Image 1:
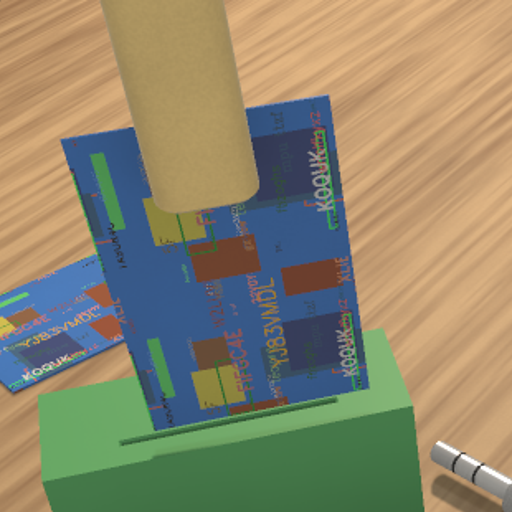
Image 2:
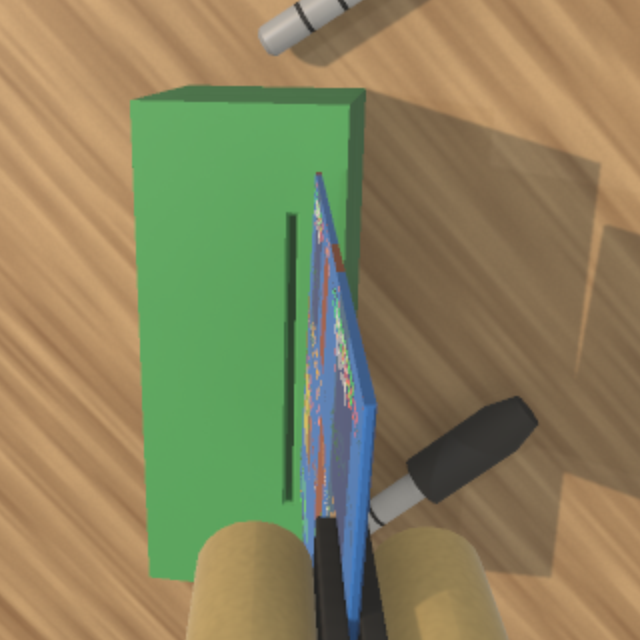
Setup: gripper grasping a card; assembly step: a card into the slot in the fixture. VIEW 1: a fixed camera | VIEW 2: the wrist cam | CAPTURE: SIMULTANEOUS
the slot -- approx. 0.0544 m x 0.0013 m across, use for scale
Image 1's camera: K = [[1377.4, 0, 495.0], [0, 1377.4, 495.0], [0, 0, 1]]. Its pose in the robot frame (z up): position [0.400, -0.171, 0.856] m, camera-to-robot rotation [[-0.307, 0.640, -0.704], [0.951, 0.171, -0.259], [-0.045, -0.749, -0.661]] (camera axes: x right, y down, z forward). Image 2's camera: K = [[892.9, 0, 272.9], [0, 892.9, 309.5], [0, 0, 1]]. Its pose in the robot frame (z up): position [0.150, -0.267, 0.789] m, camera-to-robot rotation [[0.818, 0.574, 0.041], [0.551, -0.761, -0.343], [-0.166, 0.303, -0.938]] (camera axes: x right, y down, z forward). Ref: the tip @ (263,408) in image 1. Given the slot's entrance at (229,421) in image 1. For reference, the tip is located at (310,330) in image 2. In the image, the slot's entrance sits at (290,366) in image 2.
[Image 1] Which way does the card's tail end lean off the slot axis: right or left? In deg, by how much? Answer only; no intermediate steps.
1° left
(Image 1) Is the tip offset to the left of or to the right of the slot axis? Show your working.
Tip at (263,408), slot at (229,421)
Gap along the axis ≈ 4.6 mm
Pushed straight in, it lands at (265,423)
Its miss has a component of 34.9 px right
Scale that way ≈ 4.03 px/mm
Offset = 34.9 / 4.03 = 8.7 mm
=> Right
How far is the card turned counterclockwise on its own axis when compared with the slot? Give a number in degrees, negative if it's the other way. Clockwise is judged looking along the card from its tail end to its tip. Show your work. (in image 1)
Across its tip, its midline runs from (159,429) to (364,388)
Matched to the slot, that would run from (160,431) to (363,386)
So it's rolled about 2° clockwise
=> -2
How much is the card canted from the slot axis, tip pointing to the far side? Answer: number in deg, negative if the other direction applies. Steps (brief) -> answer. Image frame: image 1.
Tip at (263,408)
50 mm back along its center line: (227,254)
If it were straight, that would be at (228,233)
The difference has a component of 18.3 px to the near side
At about 2.29 px/mm, that's 18.3 / 2.29 = 8.0 mm
Its tail end leans asin(8.0 / 50) = 9° that way, so its tip points to the far side
=> 9
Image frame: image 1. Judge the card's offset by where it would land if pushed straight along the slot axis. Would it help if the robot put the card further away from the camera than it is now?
Yes
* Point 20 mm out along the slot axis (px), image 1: (215,356)
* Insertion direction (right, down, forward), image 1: [0.05, 0.75, 0.66]
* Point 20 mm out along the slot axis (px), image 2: (271,413)
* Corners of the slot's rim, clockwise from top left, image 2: (288,221), (296,221), (292,498), (285,497)
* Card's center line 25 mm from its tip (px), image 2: (315,392)
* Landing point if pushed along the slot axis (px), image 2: (313,322)
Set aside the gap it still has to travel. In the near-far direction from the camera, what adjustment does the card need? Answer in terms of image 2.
Move it farther from the camera.
